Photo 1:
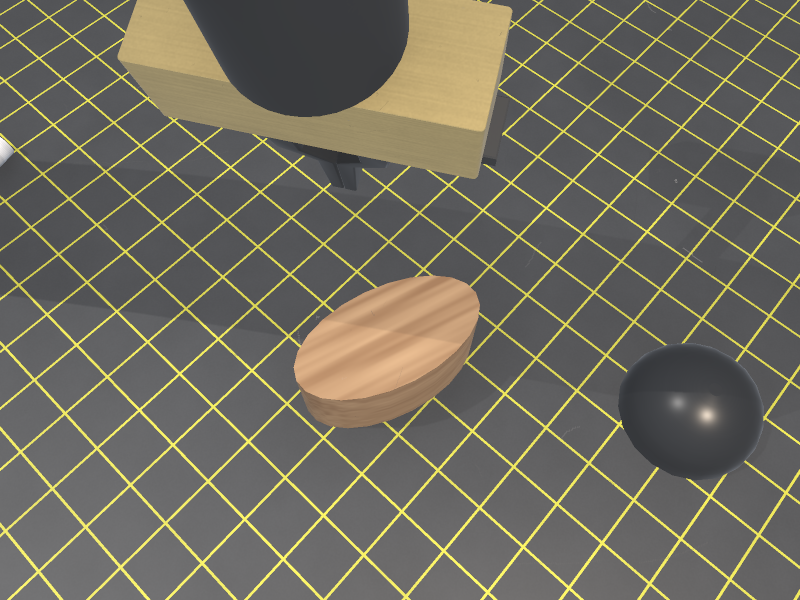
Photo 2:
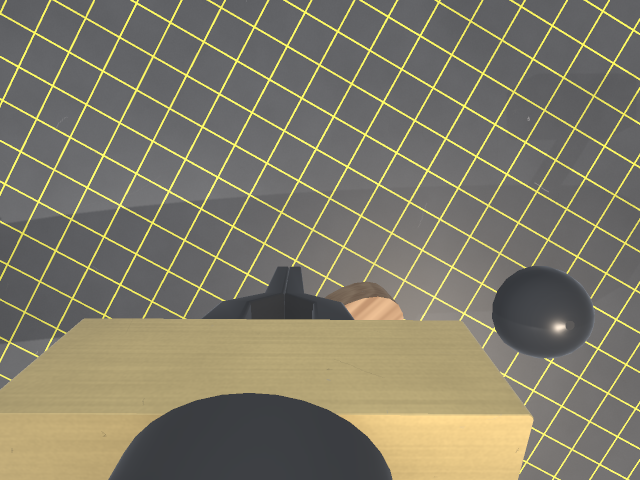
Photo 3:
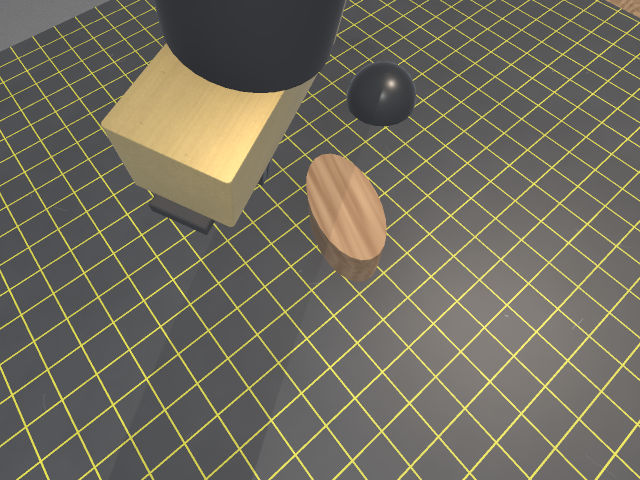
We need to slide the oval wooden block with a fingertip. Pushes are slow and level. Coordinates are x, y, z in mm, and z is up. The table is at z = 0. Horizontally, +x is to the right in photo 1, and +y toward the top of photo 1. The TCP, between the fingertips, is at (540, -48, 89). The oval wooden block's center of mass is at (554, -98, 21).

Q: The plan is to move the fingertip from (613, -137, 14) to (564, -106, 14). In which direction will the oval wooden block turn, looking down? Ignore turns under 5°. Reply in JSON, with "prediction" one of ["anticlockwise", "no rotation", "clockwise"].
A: {"prediction": "no rotation"}
